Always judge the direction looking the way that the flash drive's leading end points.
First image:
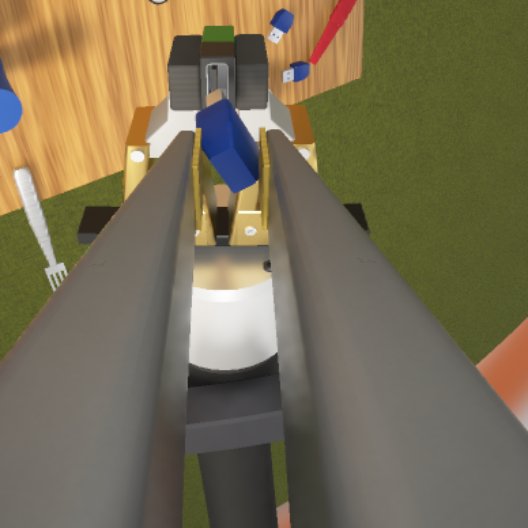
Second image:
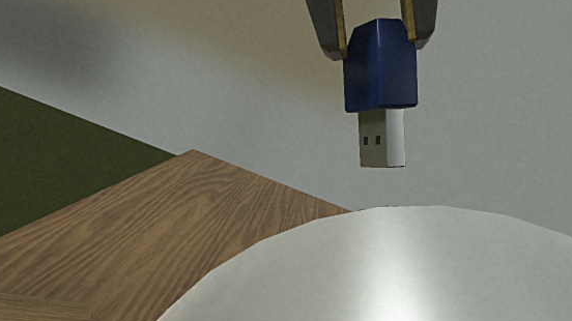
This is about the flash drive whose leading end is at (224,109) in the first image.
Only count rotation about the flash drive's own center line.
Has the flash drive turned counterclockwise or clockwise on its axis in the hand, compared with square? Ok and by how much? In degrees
29° counterclockwise
